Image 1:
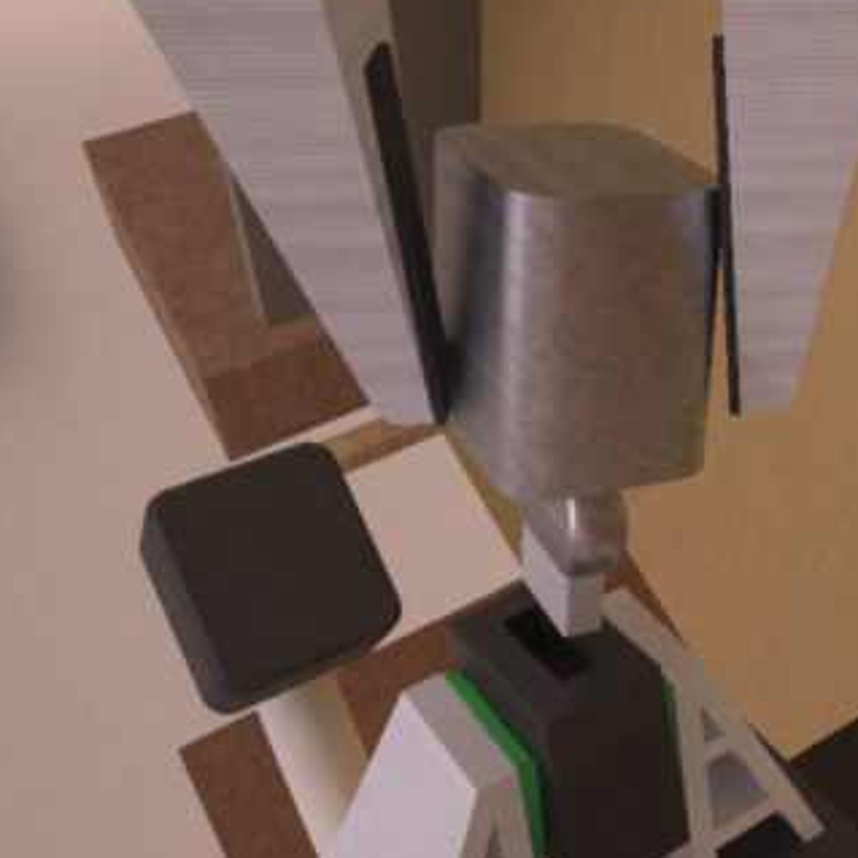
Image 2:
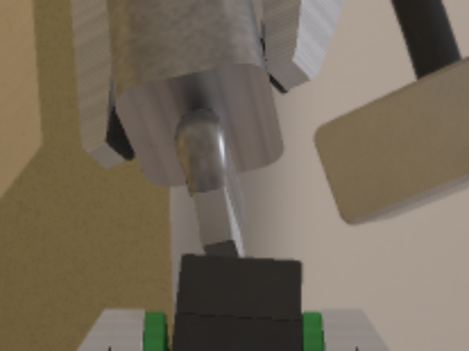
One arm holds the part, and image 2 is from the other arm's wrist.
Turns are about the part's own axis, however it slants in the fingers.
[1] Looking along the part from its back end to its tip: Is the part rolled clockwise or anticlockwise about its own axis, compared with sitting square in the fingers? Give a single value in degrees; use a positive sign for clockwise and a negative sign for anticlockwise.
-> -28
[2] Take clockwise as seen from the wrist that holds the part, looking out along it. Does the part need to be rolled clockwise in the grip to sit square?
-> yes
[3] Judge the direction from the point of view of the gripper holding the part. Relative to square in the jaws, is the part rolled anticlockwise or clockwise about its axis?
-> anticlockwise
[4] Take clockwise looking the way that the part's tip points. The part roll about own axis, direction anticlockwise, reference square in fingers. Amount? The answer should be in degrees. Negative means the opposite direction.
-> 28
